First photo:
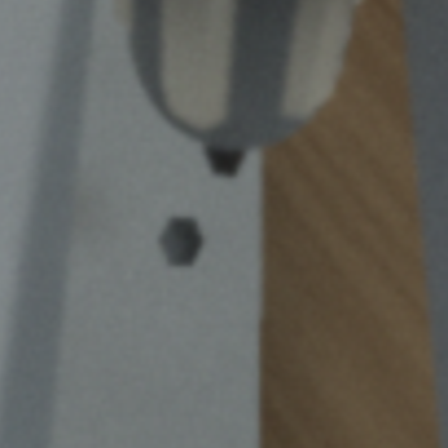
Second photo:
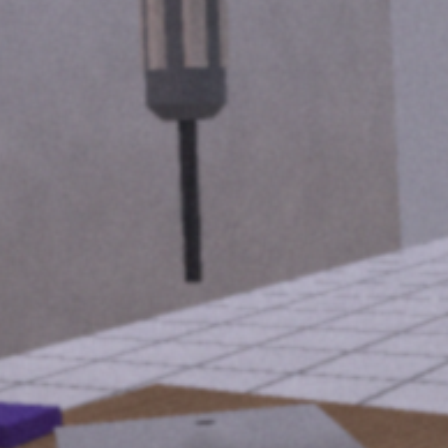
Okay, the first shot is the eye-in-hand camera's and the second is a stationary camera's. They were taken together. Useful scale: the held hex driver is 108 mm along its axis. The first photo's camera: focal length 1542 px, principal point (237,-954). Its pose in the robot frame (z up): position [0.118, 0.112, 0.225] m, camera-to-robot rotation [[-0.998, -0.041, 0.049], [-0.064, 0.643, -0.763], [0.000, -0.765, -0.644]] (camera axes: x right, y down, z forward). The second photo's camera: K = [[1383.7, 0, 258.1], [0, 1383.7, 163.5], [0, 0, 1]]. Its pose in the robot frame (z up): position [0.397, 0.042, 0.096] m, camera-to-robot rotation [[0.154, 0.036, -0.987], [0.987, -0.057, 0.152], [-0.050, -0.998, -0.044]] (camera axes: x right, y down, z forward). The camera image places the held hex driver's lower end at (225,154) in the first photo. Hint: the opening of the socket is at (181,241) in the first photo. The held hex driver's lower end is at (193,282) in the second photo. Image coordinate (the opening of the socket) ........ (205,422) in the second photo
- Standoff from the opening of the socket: 2.75 cm
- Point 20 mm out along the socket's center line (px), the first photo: (176,182)

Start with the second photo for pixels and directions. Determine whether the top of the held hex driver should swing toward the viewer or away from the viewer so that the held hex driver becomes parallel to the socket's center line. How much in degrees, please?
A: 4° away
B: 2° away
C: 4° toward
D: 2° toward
D
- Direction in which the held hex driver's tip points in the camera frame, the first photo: [-0.03, 0.75, 0.66]
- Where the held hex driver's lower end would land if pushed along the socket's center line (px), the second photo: (200,417)

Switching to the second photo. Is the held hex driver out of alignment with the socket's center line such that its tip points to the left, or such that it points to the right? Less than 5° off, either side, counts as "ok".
ok
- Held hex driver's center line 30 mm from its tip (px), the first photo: (235,43)
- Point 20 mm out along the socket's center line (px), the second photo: (200,322)

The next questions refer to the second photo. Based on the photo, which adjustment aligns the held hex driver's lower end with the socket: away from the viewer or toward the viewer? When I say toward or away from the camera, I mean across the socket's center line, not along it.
Toward

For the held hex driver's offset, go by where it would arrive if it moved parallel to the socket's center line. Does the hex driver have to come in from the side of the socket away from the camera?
Yes
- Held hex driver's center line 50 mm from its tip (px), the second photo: (184,32)

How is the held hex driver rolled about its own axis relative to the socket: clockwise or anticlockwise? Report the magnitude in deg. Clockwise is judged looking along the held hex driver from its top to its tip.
Can't tell exactly from this view: probably between 25° clockwise and 3° anticlockwise. I'd look again from closer, or from another side.
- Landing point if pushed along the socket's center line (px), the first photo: (226,238)

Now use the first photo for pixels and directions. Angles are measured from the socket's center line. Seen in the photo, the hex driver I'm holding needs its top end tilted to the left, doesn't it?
Yes
